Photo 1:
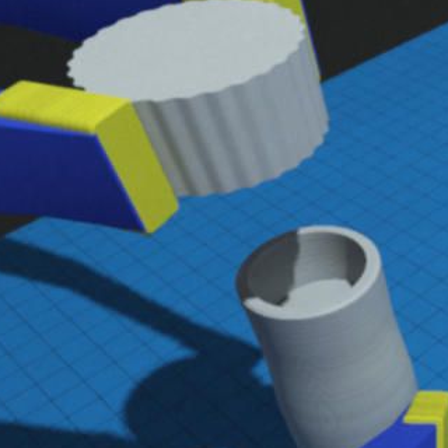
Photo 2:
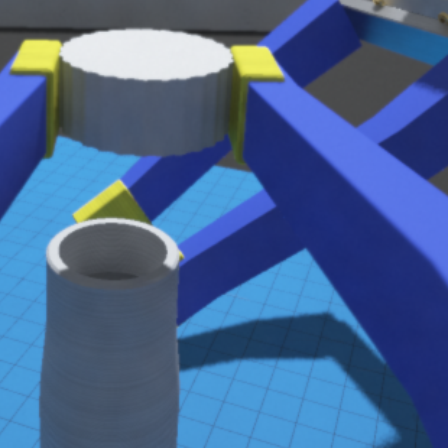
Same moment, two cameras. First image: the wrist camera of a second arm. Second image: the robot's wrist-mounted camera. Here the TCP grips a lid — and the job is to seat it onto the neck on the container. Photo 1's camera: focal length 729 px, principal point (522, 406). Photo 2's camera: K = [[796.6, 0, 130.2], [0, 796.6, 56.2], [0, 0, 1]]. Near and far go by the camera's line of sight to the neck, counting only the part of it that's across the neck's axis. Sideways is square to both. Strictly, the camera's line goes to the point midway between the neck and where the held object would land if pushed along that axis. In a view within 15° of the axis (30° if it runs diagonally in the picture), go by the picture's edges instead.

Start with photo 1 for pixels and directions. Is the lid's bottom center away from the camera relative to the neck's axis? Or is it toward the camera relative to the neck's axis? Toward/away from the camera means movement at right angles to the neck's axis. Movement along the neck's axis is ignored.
toward

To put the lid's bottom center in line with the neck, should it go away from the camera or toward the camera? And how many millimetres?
away, 2.2 mm

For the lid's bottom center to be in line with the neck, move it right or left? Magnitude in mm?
right, 6.7 mm

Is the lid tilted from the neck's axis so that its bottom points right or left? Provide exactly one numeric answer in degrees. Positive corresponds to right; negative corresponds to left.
0

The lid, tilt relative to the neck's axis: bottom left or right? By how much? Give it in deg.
0 degrees

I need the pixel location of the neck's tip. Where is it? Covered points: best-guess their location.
(307, 267)

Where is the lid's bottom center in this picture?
(224, 136)

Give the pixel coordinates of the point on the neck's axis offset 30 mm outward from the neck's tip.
(265, 142)

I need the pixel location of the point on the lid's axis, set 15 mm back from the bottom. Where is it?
(192, 52)

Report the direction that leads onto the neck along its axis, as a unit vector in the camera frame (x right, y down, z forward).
[0.04, 0.64, 0.76]

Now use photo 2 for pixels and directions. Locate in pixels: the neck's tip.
(113, 249)

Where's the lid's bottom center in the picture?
(143, 122)

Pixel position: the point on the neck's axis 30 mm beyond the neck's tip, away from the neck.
(115, 132)

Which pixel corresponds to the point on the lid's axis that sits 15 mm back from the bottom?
(146, 57)

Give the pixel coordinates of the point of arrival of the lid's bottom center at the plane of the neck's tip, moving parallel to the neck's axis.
(139, 257)

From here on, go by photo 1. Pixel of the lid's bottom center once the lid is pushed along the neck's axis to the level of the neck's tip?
(279, 282)

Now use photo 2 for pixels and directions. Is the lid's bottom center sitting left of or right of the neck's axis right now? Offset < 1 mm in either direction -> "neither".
right

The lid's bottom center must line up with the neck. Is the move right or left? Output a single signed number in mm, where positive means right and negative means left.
-6.2
